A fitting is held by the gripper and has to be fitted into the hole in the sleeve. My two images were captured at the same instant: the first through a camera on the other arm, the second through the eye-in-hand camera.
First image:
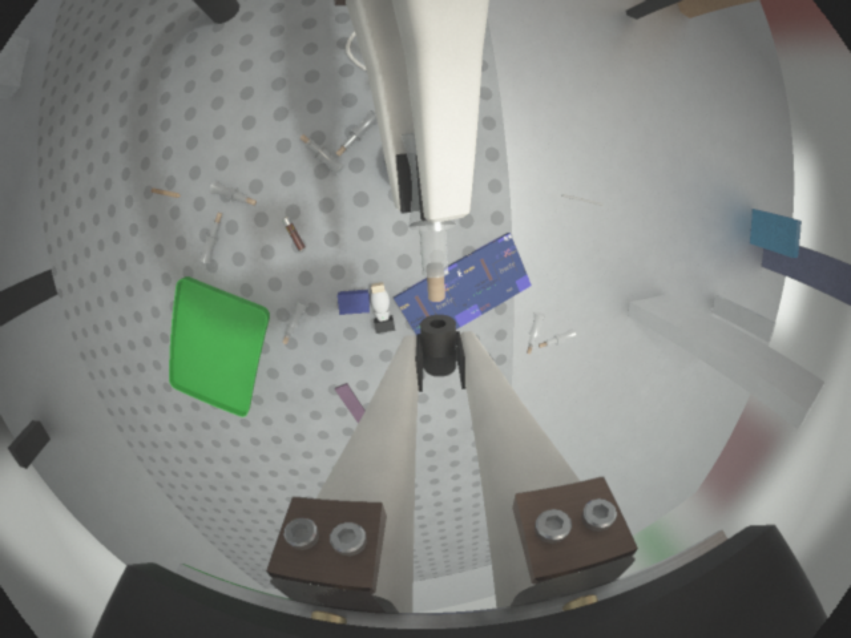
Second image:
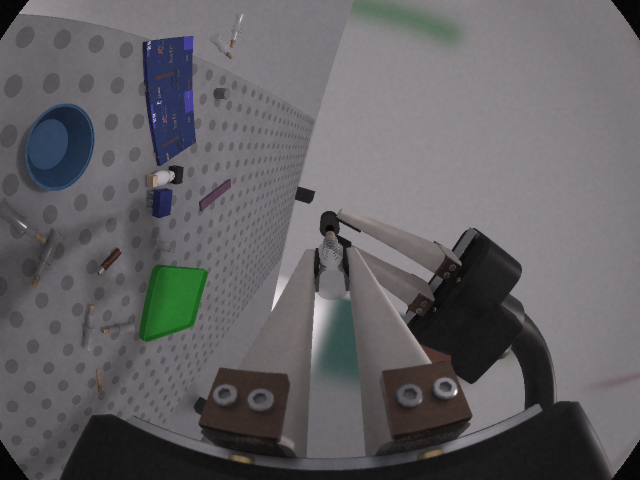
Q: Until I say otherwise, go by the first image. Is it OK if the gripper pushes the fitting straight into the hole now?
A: Yes. It's lined up and straight, so guide it straight in.
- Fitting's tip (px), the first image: (436, 298)
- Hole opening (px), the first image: (437, 323)
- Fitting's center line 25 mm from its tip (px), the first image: (433, 239)
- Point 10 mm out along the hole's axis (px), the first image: (436, 303)
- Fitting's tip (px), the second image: (330, 235)
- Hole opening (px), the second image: (329, 229)
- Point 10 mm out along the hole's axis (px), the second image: (329, 233)
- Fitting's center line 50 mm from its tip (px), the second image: (331, 269)
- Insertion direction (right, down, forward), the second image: [0.02, -0.39, 0.92]
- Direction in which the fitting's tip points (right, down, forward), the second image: [0.02, -0.39, 0.92]
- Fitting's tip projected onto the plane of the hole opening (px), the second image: (329, 229)
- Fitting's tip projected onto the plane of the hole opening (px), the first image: (437, 323)
